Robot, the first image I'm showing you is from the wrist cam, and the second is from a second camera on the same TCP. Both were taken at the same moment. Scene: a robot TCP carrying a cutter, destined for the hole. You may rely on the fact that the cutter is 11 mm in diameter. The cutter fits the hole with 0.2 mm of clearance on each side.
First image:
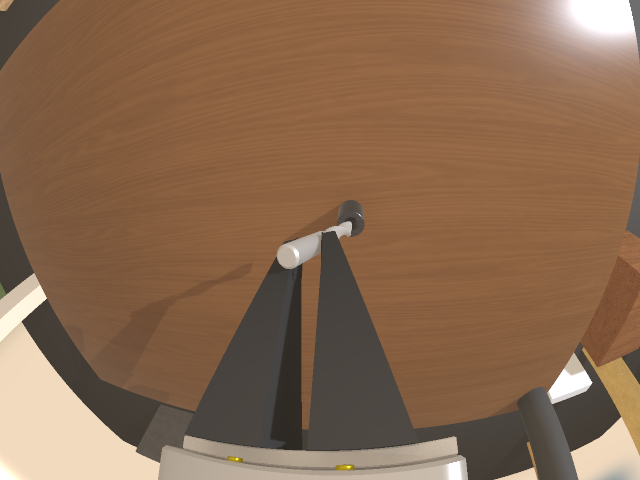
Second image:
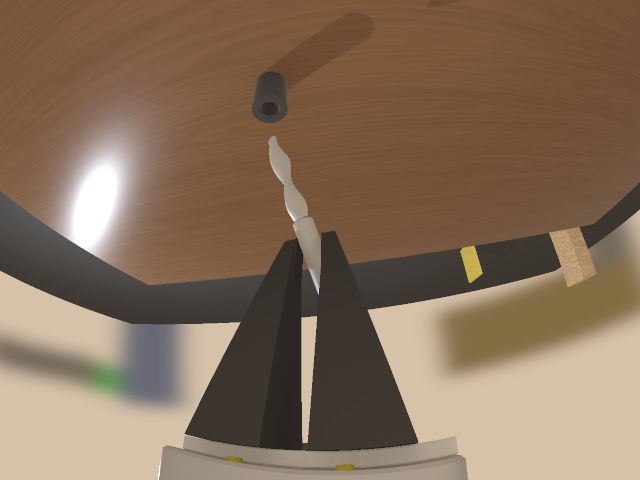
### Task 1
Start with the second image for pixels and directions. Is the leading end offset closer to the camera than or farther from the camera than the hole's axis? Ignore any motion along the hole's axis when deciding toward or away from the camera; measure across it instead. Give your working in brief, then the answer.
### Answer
The second image: leading end at (272, 141), hole at (269, 110)
The first image: leading end at (348, 228), hole at (350, 224)
Let g be the gap along the axis, d the offset away from the second image's camera, and s the offset to the right in the second image
s ≈ 2.6 mm
In the second image it looks 18.5 mm out along the axis: 0.6 g + 0.8 d - 0.01 s = 18.5
In the first image it looks 3.0 mm out along the axis: 0.38 g - 0.91 d - 0.17 s = 3.0
Solving: g = 23.1 mm, d = 5.9 mm
Answer: farther
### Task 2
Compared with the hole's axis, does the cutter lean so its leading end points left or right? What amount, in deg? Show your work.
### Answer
Leading end at (272, 141)
50 mm back along its center line: (300, 217)
If it were straight, that would be at (271, 212)
The difference has a component of 30.6 px right
At about 1.99 px/mm, that's 30.6 / 1.99 = 15.4 mm
Its back end leans asin(15.4 / 50) = 18° that way, so its leading end points left
Answer: 18° left
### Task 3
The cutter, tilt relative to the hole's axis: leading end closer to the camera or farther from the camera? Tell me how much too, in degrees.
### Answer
12° closer
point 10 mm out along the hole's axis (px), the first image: (350, 229)
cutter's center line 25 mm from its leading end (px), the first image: (337, 233)
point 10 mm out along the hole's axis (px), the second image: (269, 119)
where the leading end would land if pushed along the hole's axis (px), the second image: (273, 117)
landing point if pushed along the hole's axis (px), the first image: (348, 217)
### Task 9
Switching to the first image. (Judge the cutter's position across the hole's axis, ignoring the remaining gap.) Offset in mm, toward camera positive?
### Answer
6.2 mm
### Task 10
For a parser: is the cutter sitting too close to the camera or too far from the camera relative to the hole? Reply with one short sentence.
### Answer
It is too close to the camera.
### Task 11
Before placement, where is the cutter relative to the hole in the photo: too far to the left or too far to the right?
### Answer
It's too far to the left.
